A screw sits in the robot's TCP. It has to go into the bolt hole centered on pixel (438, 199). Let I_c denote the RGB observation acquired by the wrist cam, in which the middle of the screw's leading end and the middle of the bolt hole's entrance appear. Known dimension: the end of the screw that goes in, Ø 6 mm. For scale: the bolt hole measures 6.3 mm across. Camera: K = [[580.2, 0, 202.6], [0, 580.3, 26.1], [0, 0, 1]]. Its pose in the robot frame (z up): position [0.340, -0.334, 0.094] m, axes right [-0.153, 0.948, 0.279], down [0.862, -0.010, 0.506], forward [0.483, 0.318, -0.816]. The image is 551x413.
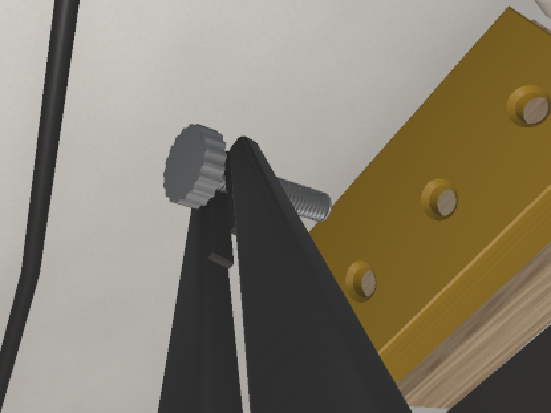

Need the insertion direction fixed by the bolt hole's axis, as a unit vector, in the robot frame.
[0.43, 0.90, 0.00]
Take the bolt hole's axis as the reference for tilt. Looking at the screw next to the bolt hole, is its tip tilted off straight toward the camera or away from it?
Its tip is tilted off toward the camera.
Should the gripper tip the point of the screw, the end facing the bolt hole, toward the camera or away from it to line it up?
Away from it
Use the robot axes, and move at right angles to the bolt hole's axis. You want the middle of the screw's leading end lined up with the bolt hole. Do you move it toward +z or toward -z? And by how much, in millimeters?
3.1 mm +z
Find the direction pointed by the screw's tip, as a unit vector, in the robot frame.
[0.39, 0.92, 0.09]
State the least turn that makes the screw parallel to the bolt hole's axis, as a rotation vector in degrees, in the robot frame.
[-4, 2, -2]
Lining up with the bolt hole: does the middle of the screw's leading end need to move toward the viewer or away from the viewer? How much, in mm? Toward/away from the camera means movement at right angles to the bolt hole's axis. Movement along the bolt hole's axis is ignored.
9.5 mm toward
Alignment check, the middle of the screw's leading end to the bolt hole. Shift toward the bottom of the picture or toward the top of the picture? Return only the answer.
Up
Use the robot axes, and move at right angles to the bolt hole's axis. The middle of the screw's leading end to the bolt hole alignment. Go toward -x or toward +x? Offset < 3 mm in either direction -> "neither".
-x
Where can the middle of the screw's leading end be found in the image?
x=322, y=207
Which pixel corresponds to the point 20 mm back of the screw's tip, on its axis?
x=242, y=181
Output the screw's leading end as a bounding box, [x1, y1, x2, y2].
[312, 193, 332, 222]
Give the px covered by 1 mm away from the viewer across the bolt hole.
4.3
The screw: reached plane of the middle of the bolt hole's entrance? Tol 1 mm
No
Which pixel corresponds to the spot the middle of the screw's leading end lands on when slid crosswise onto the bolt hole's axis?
x=369, y=174
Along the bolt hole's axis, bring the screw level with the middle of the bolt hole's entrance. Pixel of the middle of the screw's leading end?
x=392, y=228
